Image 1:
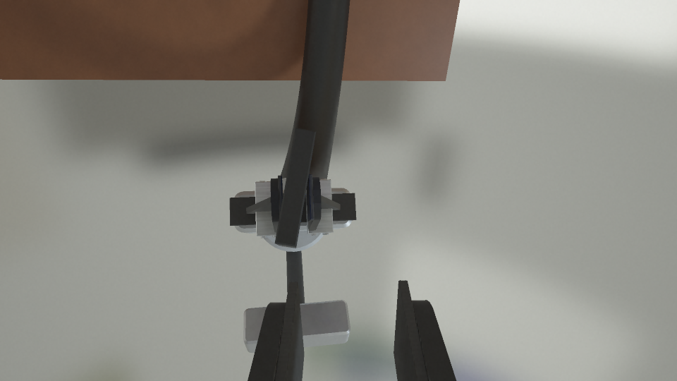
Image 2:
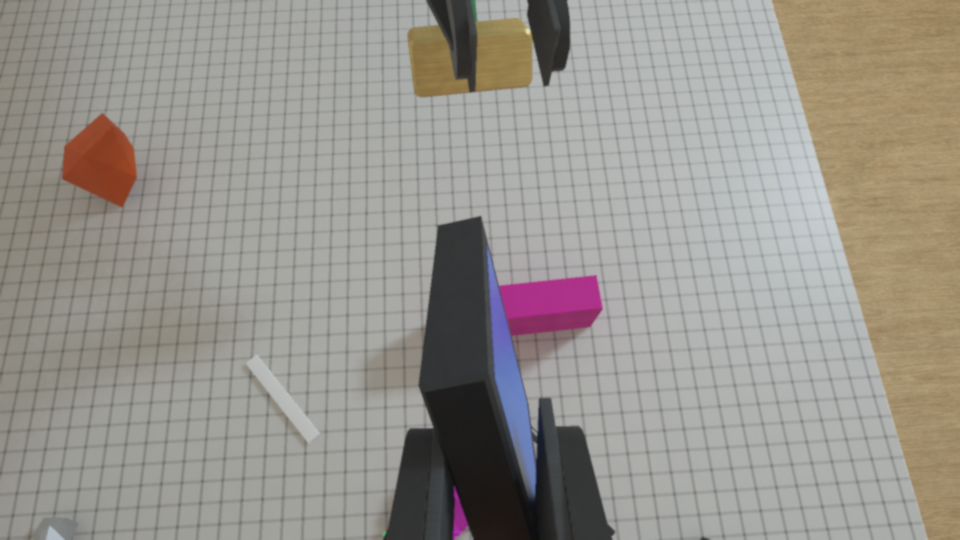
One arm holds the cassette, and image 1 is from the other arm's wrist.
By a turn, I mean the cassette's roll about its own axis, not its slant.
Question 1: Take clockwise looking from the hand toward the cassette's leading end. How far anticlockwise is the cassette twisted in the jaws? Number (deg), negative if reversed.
+12
